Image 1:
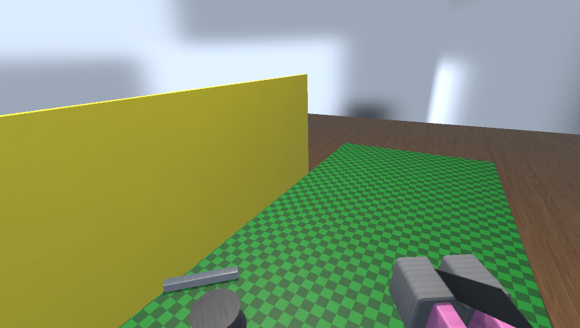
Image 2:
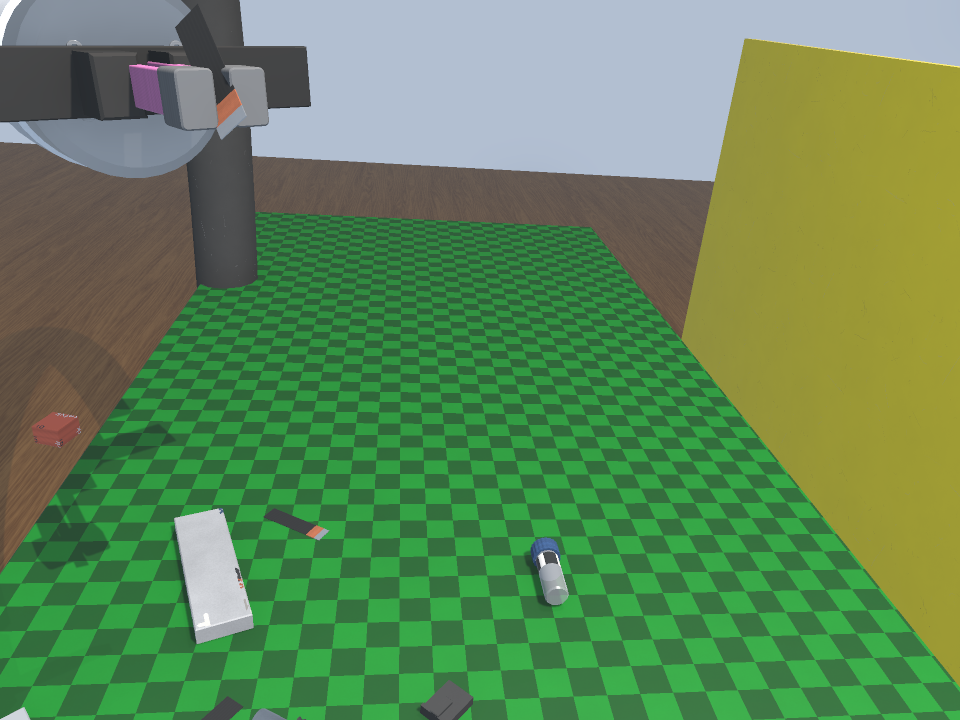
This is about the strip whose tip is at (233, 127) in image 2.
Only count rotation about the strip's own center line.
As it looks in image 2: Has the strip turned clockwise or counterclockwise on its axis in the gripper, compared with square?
clockwise
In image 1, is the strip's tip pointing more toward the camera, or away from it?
away
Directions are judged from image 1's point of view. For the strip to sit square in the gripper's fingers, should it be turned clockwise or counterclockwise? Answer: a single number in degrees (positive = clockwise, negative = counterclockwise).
+32
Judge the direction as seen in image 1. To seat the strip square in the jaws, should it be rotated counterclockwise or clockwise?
clockwise
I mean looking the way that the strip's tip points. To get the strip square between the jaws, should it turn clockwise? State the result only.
yes
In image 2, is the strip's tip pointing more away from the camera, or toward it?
toward
